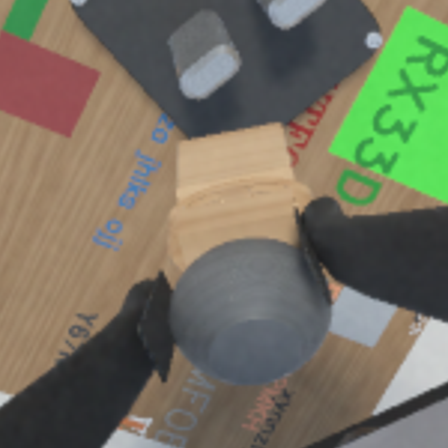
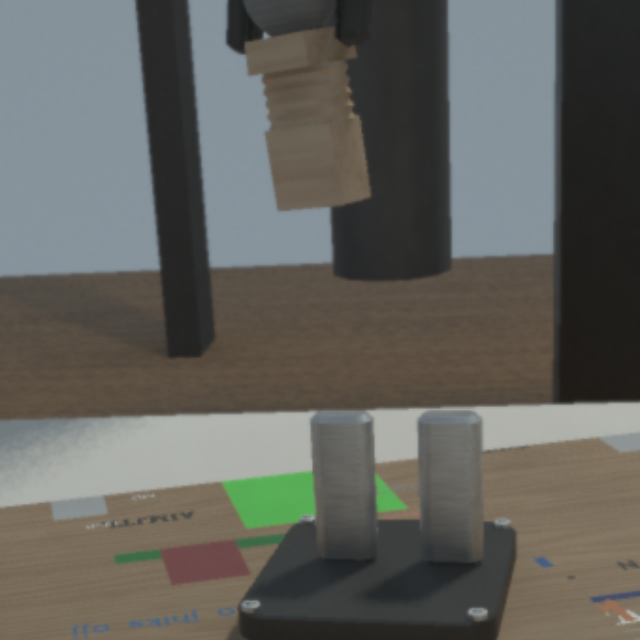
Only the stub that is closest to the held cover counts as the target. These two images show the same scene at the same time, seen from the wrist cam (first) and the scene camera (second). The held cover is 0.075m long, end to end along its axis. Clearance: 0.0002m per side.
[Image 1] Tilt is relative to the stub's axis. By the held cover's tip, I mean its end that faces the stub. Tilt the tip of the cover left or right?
Left
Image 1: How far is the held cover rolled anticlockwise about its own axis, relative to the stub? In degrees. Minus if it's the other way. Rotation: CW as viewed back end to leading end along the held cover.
-27
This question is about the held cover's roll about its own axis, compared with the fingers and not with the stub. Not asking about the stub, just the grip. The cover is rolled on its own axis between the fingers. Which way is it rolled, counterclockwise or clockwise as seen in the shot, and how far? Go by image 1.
Clockwise, 14°
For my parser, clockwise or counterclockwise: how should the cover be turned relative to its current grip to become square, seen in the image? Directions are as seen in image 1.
counterclockwise
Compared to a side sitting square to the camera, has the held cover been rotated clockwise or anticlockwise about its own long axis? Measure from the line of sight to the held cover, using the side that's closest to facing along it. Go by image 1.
Anticlockwise
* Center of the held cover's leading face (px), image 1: [234, 160]
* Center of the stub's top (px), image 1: [211, 74]
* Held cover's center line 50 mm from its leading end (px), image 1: [247, 273]
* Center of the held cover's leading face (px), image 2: [323, 204]
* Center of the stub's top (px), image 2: [341, 412]
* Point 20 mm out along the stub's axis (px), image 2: [338, 351]
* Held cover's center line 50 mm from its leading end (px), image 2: [297, 31]
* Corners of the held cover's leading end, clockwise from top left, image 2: [275, 211], [308, 202], [372, 196], [340, 206]
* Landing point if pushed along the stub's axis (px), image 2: [334, 412]
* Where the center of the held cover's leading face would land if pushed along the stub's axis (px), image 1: [205, 79]
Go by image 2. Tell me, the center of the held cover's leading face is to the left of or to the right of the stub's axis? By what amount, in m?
Left, 0.002 m
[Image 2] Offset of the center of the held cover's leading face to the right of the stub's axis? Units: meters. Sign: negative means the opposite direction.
-0.002
